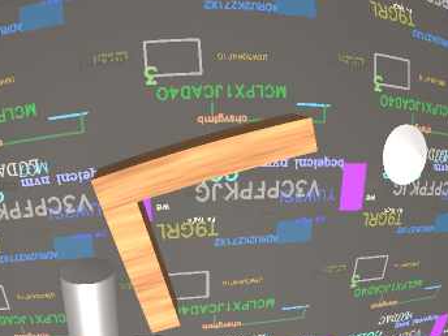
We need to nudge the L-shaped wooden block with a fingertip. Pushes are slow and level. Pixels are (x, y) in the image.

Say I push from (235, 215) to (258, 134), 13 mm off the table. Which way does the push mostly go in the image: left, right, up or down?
up

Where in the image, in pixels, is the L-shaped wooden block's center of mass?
(178, 202)

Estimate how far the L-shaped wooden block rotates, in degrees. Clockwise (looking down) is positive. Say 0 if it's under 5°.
-11
